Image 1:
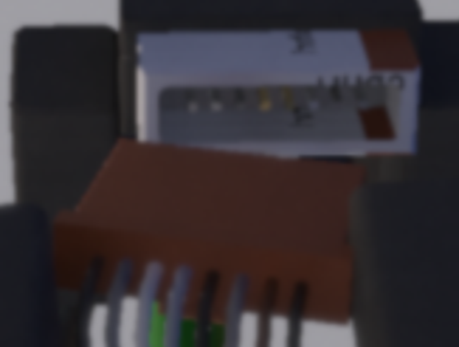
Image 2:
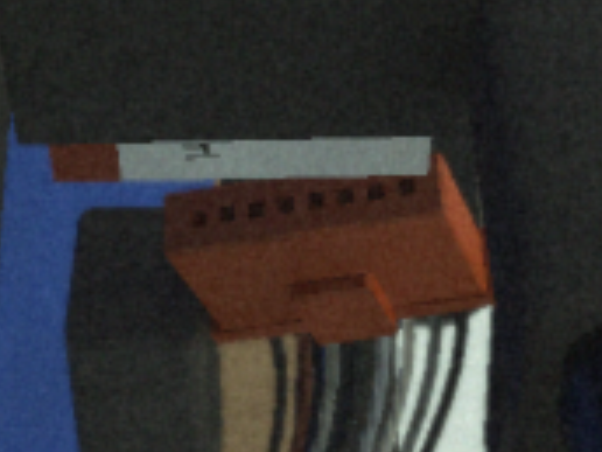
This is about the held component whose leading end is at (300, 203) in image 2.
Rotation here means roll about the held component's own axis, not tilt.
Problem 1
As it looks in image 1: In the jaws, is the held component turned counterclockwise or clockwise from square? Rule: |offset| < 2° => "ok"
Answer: Clockwise
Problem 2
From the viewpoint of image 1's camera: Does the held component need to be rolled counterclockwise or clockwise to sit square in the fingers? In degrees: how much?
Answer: Counterclockwise, 5°
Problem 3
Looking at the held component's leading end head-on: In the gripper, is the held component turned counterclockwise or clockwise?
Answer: Counterclockwise
